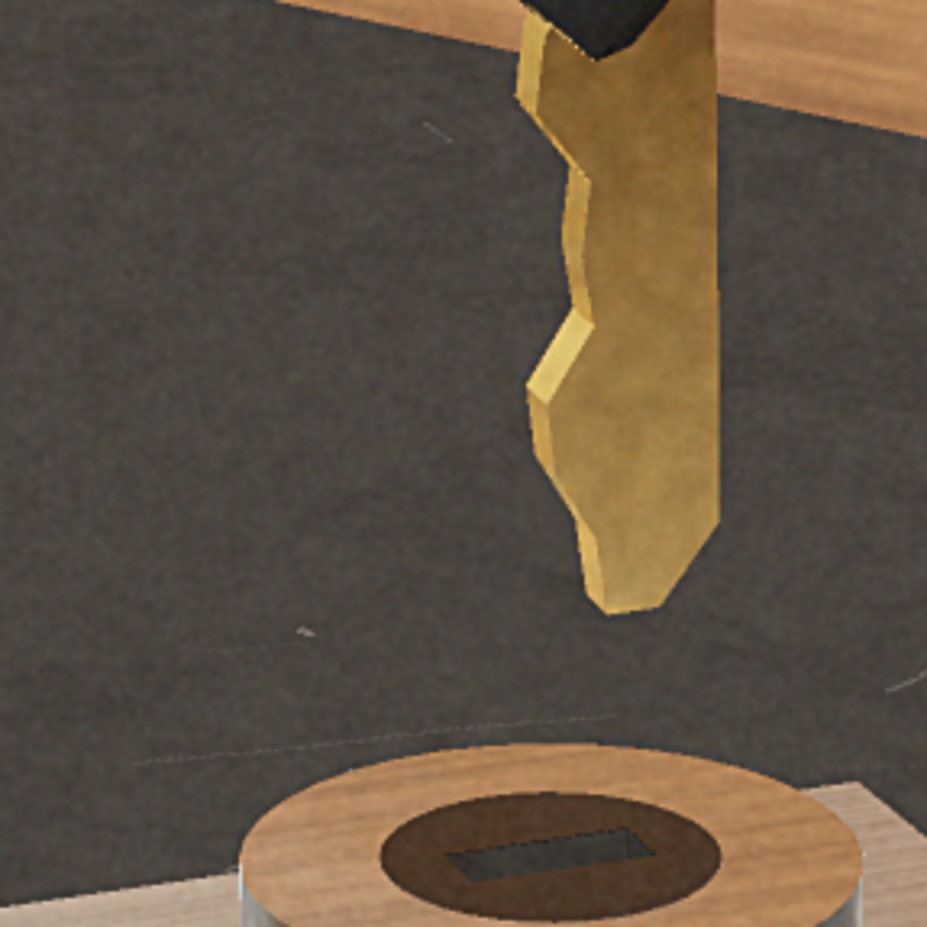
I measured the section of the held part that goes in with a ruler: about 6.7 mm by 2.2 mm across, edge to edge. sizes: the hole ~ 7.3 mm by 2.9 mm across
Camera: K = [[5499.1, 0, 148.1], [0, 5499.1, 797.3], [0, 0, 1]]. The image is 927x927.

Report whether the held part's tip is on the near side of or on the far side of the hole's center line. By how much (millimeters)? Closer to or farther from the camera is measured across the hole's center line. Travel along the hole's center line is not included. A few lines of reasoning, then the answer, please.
Tip at (622,600), hole at (550,856)
Gap along the axis ≈ 9.8 mm
Pushed straight in, it lands at (621,848)
Its miss has a component of 7.5 px to the far side
Scale that way ≈ 10.19 px/mm
Offset = 7.5 / 10.19 = 0.7 mm
=> far side, 0.7 mm
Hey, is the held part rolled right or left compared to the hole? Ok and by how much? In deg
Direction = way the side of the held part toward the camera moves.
left, 3°
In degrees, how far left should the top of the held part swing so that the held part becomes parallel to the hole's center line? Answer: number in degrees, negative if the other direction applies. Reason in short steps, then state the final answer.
Tip at (622,600)
20 mm back along its center line: (615,71)
If it were straight, that would be at (625,64)
The difference has a component of 10.9 px left
At about 28.56 px/mm, that's 10.9 / 28.56 = 0.4 mm
Its top leans asin(0.4 / 20) = 1° that way, so its tip points right
=> -1
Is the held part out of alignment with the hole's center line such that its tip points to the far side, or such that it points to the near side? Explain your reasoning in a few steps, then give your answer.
If it were straight, the held part would be seen about 70° from end-on
It's seen about 68° from end-on
Its top leans 70 - 68 = 2° to the near side, so its tip points to the far side
=> far side
